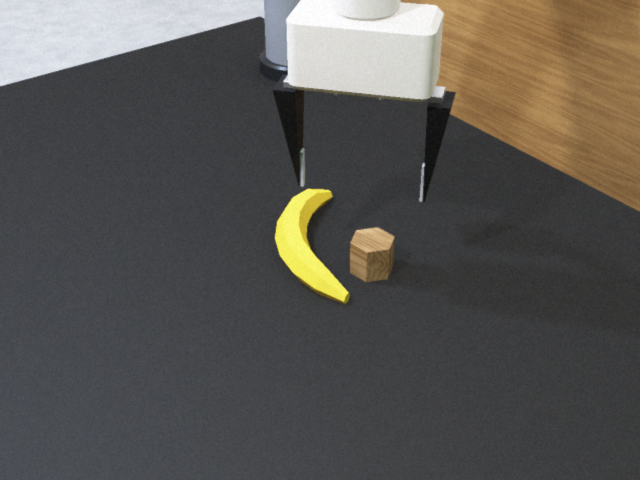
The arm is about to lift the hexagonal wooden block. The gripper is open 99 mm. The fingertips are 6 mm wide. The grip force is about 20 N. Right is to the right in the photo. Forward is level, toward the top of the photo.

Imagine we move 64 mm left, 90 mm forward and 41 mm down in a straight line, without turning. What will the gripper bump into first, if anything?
Nothing
